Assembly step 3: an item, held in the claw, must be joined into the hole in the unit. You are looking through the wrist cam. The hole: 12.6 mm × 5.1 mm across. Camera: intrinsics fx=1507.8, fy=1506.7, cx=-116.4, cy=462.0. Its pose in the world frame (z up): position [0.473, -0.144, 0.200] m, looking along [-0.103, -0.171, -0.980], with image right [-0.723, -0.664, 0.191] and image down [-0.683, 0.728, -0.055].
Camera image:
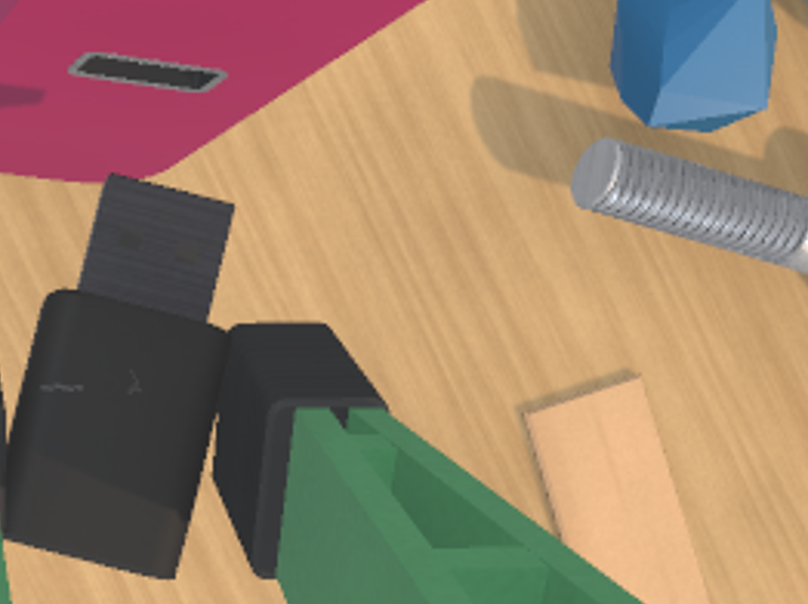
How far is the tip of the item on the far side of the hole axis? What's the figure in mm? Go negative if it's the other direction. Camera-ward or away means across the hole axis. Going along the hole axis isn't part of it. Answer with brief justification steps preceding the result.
Tip at (168, 194), hole at (147, 72)
Gap along the axis ≈ 12.1 mm
Pushed straight in, it lands at (176, 67)
Its miss has a component of 5.9 px toward the camera
Scale that way ≈ 3.61 px/mm
Offset = 5.9 / 3.61 = 1.6 mm
Final answer: -1.6
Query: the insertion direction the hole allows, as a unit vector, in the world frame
[0.61, -0.79, 0.00]
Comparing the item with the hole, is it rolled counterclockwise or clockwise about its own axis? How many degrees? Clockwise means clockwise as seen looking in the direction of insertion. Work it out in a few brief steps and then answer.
Across its tip, its midline runs from (105, 178) to (231, 209)
Matched to the hole, that would run from (108, 174) to (227, 213)
So it's rolled about 11° counterclockwise
Final answer: 11 degrees counterclockwise
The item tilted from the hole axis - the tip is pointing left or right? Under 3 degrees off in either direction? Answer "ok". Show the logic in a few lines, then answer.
Tip at (168, 194)
30 mm back along its center line: (91, 505)
If it were straight, that would be at (147, 515)
The difference has a component of 56.3 px left
At about 11.08 px/mm, that's 56.3 / 11.08 = 5.1 mm
Its back end leans asin(5.1 / 30) = 10° that way, so its tip points right
Final answer: right
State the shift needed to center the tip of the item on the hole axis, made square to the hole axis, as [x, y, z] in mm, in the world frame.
[1.6, 1.2, -2.5]
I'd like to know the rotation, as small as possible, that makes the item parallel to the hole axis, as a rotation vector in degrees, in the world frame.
[0, 0, 10]
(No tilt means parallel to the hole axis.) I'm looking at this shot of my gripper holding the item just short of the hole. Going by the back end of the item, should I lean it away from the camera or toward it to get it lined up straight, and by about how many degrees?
Away from the camera, 3°
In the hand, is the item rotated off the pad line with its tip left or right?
right
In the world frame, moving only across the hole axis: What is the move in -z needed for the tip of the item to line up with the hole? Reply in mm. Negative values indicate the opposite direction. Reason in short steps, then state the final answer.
Move right ≈ -2.7 mm, along [-0.74, -0.58, 0.35]
Move away from the camera ≈ 1.6 mm, along [-0.27, -0.21, -0.94]
z: -2.7 × 0.35 + 1.6 × -0.94 = -2.4 mm
Final answer: +2.4
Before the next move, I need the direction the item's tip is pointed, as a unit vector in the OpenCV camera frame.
[0.25, -0.96, 0.09]
